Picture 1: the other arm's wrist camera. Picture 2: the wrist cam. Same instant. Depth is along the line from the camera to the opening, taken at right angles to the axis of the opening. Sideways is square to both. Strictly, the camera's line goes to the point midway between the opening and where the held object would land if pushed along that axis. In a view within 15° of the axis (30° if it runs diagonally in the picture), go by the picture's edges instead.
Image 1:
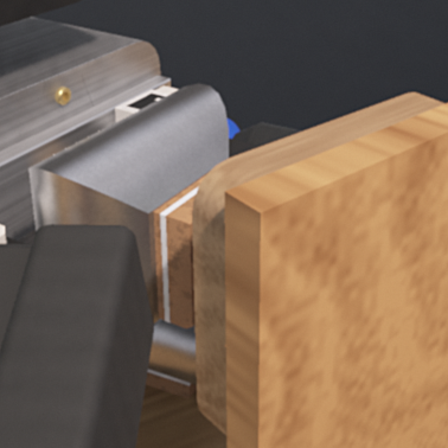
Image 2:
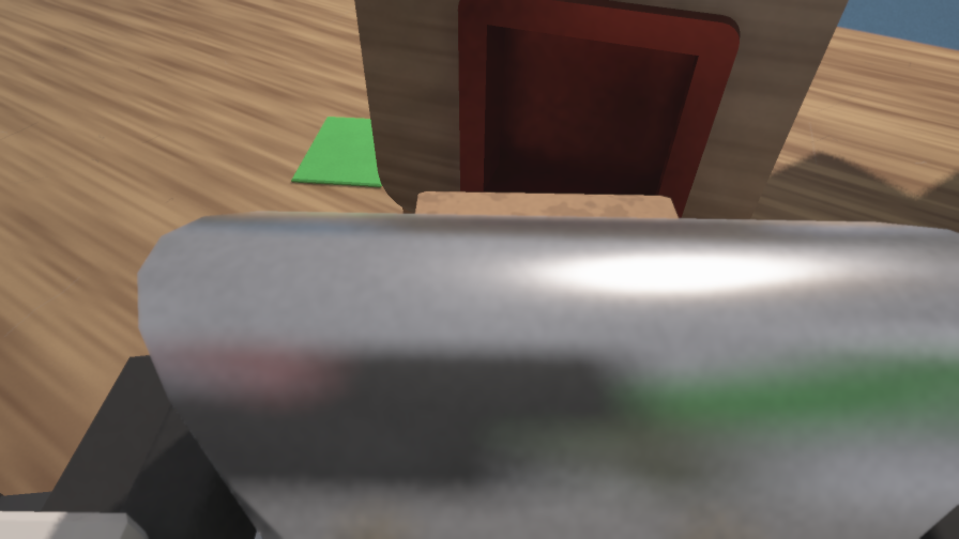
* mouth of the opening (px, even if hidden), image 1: [298, 263]
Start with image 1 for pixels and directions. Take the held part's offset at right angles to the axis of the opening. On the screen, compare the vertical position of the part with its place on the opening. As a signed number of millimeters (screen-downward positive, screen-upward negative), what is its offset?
+6.0 mm
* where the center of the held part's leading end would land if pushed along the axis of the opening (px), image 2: [573, 176]
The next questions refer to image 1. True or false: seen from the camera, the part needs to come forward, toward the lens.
True
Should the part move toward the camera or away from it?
toward
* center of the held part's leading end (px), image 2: [533, 276]
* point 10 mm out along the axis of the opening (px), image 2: [558, 168]
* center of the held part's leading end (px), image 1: [224, 248]
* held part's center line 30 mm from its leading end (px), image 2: [552, 505]
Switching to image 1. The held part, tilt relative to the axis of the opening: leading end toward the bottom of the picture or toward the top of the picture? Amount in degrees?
up, 13.2°
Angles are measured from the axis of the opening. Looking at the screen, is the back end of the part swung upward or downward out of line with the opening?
downward
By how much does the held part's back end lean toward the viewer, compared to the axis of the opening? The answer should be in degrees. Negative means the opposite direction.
13.4
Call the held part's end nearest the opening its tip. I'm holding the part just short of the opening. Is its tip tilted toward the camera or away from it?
Away from the camera.
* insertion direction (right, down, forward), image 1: [0.68, 0.30, -0.67]
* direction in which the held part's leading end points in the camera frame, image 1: [0.88, 0.20, -0.43]
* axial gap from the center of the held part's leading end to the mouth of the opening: 24.3 mm
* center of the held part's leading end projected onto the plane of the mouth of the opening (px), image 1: [294, 295]
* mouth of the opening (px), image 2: [574, 134]
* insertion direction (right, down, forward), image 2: [0.33, -0.65, 0.69]
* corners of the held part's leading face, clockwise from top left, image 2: [426, 191], [659, 195], [616, 341], [435, 338]
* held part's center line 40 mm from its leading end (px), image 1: [93, 204]
